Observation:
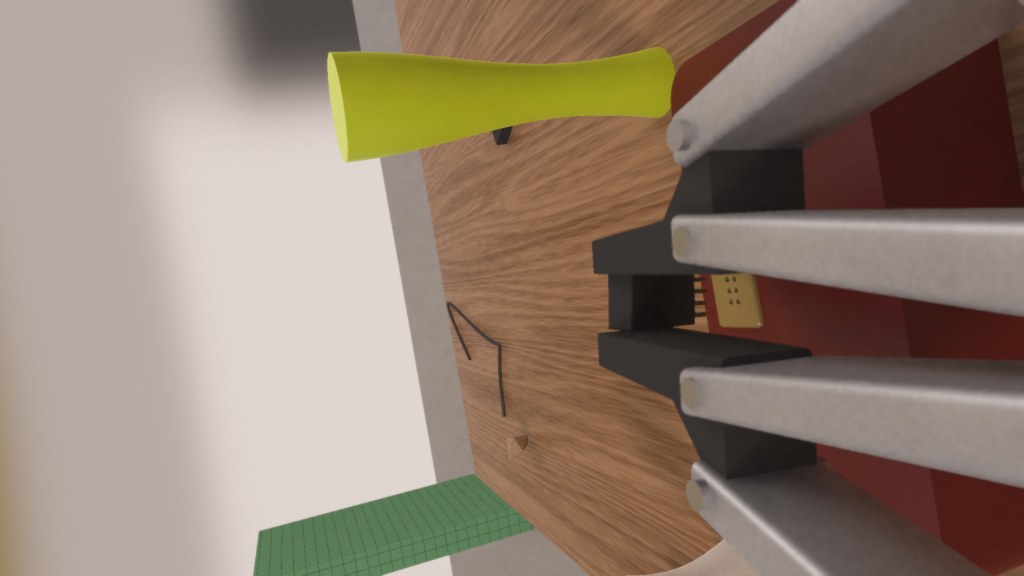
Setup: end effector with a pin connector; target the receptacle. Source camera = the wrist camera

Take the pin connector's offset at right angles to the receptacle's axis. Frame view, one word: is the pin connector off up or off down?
down
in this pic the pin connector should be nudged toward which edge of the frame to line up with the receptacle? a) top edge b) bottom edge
a
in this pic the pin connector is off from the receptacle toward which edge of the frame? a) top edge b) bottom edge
b
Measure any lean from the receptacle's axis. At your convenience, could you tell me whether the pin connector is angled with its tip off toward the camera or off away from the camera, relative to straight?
Away
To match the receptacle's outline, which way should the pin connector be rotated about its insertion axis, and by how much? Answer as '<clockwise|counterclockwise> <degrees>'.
counterclockwise 5
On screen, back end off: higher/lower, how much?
Higher, 5°
